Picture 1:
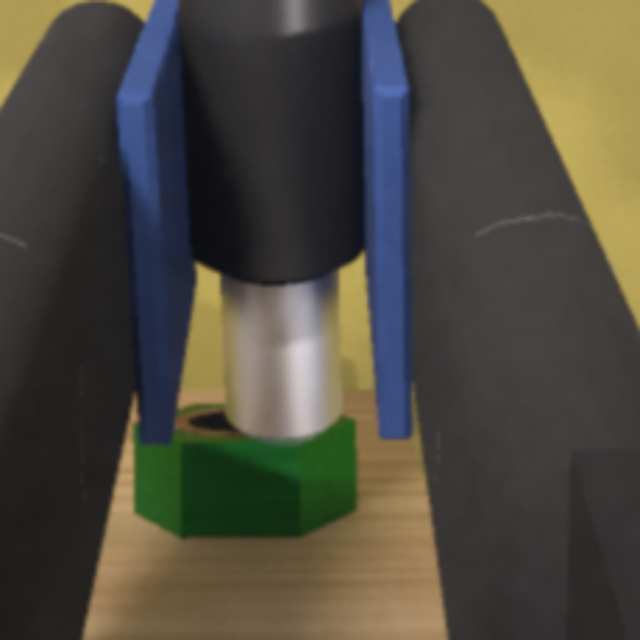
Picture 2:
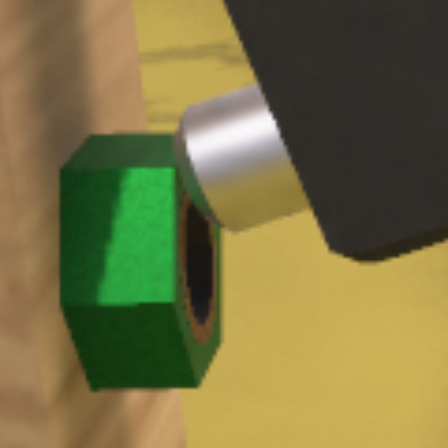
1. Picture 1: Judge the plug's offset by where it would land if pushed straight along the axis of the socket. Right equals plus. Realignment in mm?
-3 mm
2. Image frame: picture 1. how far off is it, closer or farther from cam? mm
closer, 7 mm
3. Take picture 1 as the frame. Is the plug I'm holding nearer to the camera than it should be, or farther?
It's nearer than it should be.
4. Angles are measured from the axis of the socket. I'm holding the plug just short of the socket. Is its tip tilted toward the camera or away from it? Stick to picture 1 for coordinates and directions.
Away from the camera.
